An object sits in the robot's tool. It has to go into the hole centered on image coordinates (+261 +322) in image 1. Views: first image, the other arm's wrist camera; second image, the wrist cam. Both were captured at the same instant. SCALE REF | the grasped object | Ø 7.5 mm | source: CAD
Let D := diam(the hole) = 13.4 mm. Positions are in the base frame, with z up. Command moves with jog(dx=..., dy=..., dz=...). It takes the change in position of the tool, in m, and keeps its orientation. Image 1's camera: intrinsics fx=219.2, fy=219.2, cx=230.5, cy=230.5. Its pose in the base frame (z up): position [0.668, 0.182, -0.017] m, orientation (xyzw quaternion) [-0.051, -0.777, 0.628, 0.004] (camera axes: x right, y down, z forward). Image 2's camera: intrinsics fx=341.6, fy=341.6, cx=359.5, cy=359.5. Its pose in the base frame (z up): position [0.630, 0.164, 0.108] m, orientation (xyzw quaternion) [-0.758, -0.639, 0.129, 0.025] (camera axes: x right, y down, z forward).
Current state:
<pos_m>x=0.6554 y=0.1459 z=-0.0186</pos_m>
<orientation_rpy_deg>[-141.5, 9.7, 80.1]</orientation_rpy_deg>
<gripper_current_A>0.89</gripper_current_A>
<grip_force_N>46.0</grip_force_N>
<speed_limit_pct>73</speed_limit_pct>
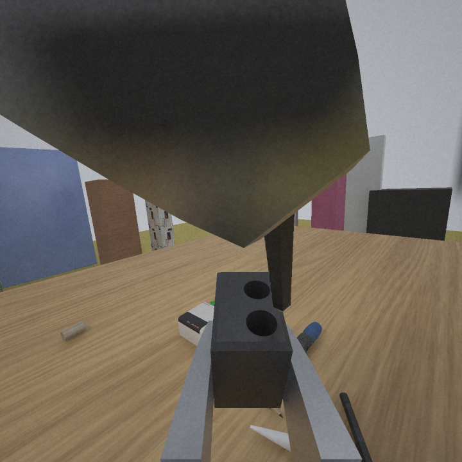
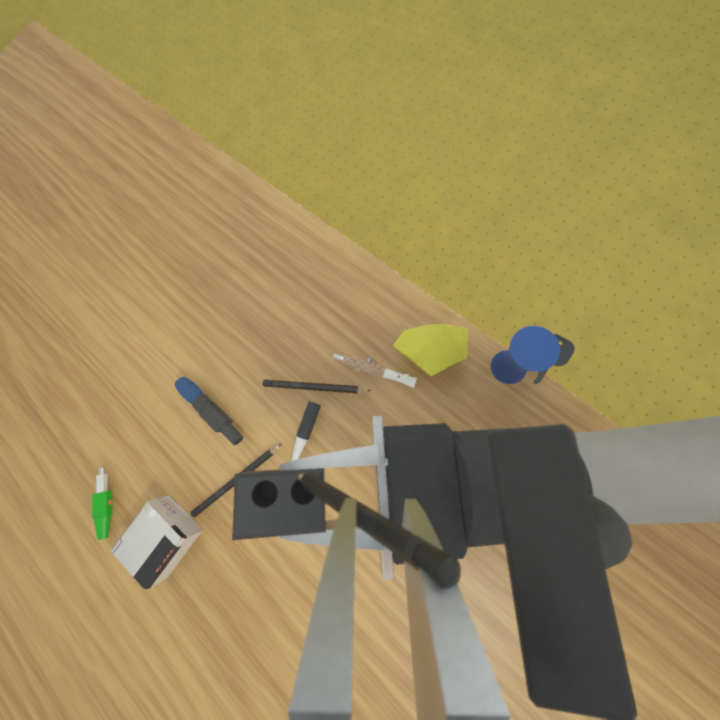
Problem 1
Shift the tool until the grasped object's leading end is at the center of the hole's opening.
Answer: jog(dx=0.0089, dy=0.0002, dz=-0.0037)
